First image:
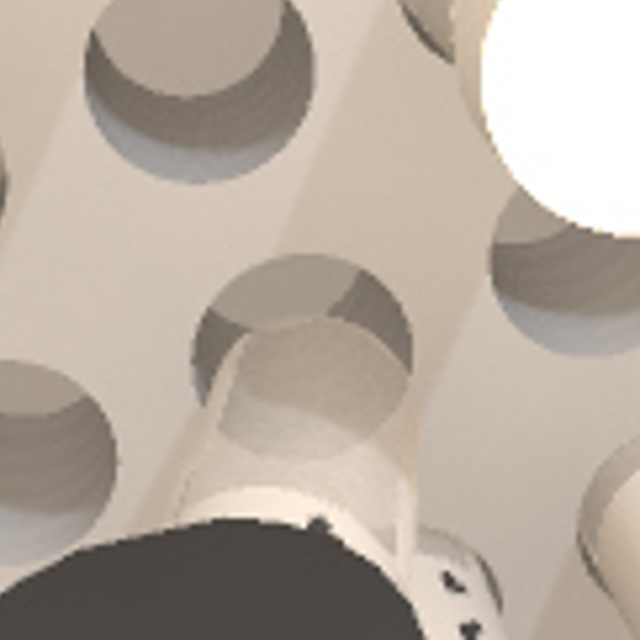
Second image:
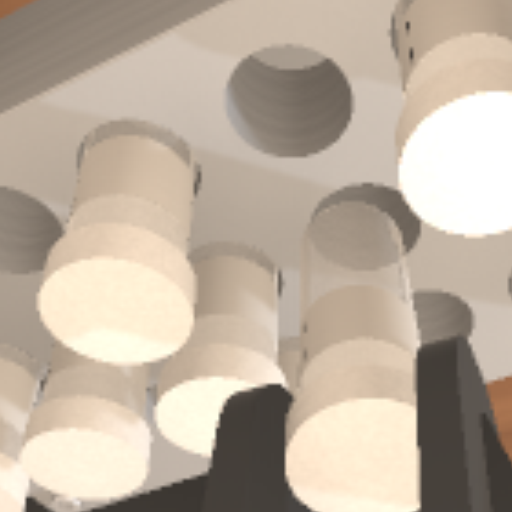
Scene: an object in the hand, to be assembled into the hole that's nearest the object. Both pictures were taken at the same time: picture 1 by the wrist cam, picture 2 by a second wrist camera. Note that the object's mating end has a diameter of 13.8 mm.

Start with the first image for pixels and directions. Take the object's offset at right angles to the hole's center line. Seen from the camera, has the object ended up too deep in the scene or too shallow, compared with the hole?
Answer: Too deep
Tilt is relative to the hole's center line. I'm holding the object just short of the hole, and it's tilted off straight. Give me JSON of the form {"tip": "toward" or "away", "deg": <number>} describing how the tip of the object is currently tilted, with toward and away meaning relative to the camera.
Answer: {"tip": "away", "deg": 5}
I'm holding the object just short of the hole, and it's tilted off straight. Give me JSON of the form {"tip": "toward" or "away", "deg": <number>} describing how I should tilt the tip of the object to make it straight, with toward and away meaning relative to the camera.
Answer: {"tip": "toward", "deg": 5}
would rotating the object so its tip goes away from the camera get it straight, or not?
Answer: no
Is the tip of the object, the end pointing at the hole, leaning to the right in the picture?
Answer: Yes
